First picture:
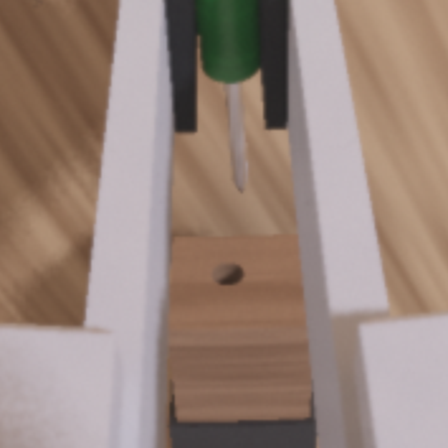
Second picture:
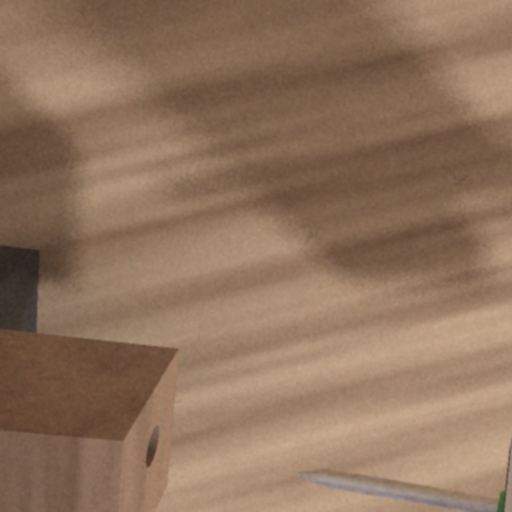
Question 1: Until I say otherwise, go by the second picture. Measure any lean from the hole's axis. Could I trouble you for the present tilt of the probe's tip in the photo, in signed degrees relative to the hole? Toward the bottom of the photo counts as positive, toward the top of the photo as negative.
-5°
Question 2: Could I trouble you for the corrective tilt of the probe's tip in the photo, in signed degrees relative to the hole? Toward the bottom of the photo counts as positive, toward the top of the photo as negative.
+5°
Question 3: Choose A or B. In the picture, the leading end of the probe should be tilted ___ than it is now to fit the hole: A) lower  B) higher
A
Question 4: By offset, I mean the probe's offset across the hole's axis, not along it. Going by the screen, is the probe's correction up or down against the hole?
The correction is up on the screen.
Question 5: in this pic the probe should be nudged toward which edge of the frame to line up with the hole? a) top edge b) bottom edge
a
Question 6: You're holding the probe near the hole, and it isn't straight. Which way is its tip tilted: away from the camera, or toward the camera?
away
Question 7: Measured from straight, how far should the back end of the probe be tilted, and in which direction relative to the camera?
9°, away from the camera
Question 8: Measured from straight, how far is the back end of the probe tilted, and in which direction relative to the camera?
9°, toward the camera
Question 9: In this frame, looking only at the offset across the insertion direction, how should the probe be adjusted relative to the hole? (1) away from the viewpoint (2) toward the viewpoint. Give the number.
2
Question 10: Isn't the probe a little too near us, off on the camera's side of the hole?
No
